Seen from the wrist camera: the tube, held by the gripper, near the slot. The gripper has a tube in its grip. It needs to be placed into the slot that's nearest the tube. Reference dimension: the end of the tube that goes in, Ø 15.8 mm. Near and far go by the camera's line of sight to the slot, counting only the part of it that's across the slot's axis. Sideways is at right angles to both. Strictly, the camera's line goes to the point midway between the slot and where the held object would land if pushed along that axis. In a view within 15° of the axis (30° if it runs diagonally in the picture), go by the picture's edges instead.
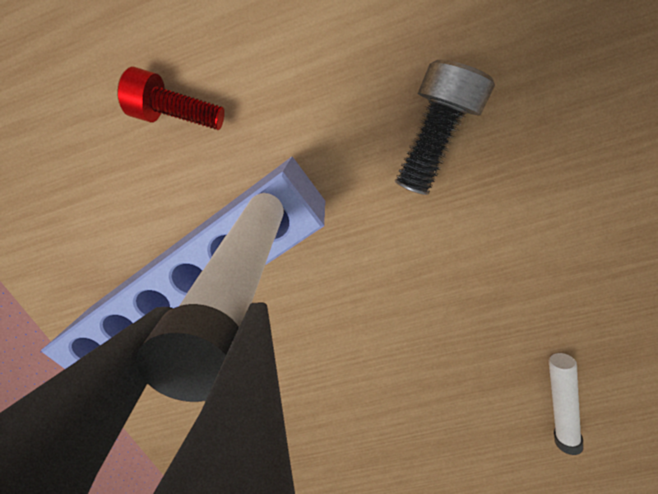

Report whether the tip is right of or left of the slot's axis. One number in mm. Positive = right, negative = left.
-4.4

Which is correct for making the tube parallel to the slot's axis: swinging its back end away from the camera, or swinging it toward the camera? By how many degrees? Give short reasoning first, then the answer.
If it were straight, the tube would be seen about 21° from end-on
It's seen about 23° from end-on
Its back end leans 23 - 21 = 2° away from the camera, so its tip points toward the camera
Final answer: toward, 2°

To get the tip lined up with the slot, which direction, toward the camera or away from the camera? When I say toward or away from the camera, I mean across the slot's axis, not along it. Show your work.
Tip at [266, 209], slot at [270, 222]
Gap along the axis ≈ 2.6 mm
Pushed straight in, it lands at [267, 207]
Its miss has a component of 11.9 px toward the camera
Scale that way ≈ 2.03 px/mm
Offset = 11.9 / 2.03 = 5.9 mm
Final answer: away
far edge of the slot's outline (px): [262, 238]
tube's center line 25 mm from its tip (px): [254, 232]
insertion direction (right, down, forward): [0.00, -0.40, 0.92]
